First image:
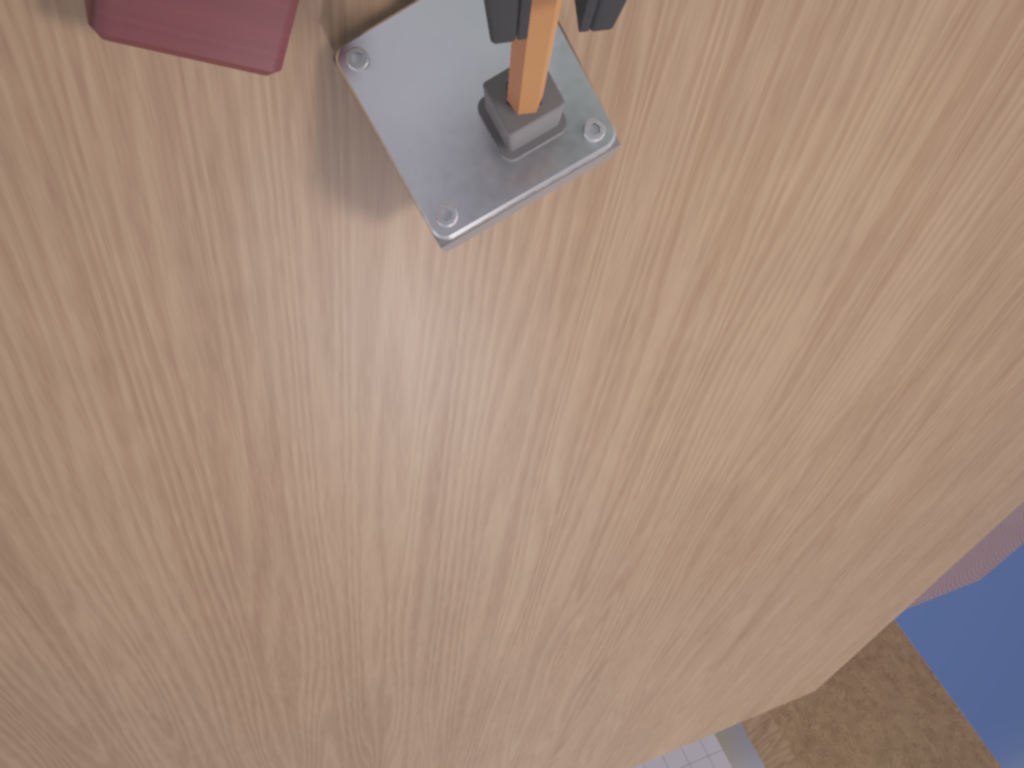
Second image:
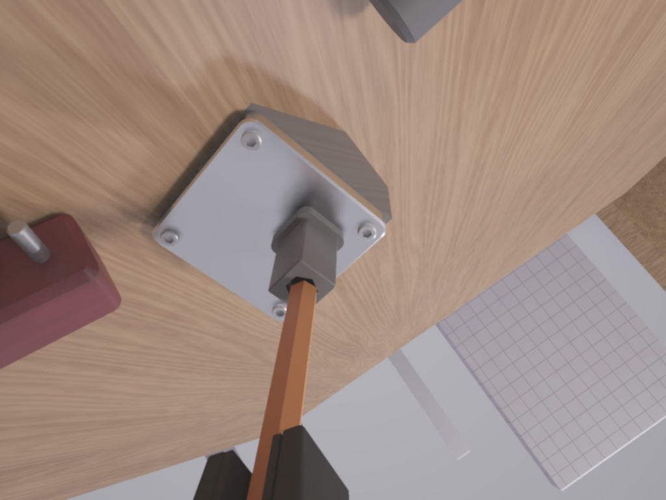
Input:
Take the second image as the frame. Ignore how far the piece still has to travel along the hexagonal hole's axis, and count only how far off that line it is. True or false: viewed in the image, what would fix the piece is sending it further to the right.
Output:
False
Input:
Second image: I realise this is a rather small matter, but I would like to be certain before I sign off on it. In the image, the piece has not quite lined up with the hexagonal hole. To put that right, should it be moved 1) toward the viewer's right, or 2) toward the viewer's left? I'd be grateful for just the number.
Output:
2
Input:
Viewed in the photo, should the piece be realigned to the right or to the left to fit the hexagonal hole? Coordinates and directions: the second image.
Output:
Left
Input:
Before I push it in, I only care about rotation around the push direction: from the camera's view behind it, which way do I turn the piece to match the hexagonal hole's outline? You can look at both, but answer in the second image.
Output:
Counterclockwise
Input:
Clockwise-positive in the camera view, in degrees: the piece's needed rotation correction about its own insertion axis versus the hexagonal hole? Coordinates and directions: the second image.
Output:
-22°
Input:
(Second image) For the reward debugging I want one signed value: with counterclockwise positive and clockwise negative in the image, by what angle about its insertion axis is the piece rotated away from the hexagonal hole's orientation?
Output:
-22°
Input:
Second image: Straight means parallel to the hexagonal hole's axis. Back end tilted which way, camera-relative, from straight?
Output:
Toward the camera.
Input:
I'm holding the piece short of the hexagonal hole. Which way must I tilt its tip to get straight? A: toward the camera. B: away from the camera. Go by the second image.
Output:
A
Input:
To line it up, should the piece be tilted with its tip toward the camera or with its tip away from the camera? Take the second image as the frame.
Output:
Tilt it 6° with its tip toward the camera.
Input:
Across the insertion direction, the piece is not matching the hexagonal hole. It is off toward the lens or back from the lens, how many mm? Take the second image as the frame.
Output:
Back from the lens, 1 mm.
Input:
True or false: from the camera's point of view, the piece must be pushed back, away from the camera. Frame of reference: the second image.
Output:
False
